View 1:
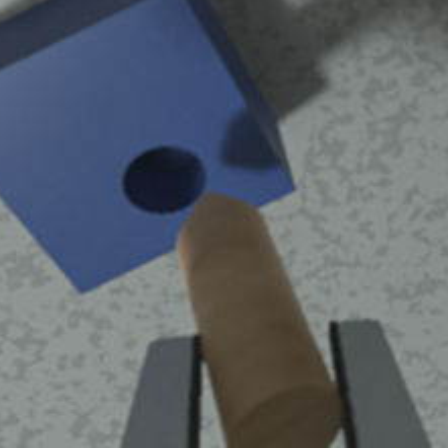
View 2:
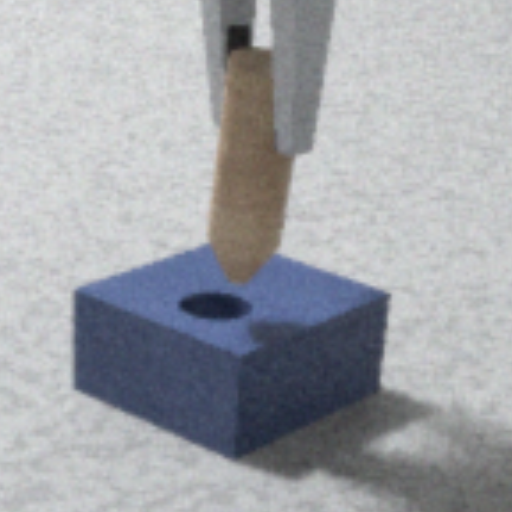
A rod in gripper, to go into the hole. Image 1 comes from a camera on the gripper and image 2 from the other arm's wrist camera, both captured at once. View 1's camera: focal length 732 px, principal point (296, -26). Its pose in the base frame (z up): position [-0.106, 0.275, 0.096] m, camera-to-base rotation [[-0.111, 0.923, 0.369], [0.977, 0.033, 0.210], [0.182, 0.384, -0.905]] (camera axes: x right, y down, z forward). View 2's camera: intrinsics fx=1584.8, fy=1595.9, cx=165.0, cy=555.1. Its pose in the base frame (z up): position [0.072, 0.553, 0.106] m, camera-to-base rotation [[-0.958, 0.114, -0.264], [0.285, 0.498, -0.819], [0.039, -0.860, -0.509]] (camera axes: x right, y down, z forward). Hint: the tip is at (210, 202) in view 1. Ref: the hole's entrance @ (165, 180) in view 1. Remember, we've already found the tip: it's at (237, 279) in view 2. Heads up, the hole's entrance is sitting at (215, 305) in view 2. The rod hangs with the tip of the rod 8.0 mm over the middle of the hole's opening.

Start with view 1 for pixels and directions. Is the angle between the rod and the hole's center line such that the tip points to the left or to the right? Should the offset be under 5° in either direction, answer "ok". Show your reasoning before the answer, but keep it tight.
Tip at (210, 202)
30 mm back along its center line: (260, 351)
If it were straight, that would be at (228, 360)
The difference has a component of 32.3 px to the right
At about 7.94 px/mm, that's 32.3 / 7.94 = 4.1 mm
Its tail end leans asin(4.1 / 30) = 8° that way, so its tip points to the left
Final answer: left
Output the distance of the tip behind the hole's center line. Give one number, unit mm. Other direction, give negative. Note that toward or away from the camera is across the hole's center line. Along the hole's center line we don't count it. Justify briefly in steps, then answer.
View 1: tip at (210, 202), hole at (165, 180)
View 2: tip at (237, 279), hole at (215, 305)
Let g be the gap along the axis, d the offset away from view 1's camera, and s the offset to the right in view 1
s ≈ 7.3 mm
In view 1 it looks 4.0 mm out along the axis: 0.62 g + 0.79 d - 0.03 s = 4.0
In view 2 it looks 5.2 mm out along the axis: 0.93 g - 0.16 d - 0.33 s = 5.2
Solving: g = 8.0 mm, d = -1.0 mm
Final answer: -1.0
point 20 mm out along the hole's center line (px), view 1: (167, 267)
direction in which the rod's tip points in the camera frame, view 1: [-0.31, -0.36, 0.88]
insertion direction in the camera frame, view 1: [-0.18, -0.38, 0.91]
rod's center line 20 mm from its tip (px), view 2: (252, 179)
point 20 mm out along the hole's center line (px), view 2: (221, 205)
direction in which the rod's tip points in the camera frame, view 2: [-0.10, 0.79, 0.61]
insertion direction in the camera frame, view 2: [-0.04, 0.86, 0.51]
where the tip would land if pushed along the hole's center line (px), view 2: (235, 319)
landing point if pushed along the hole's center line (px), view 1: (207, 172)
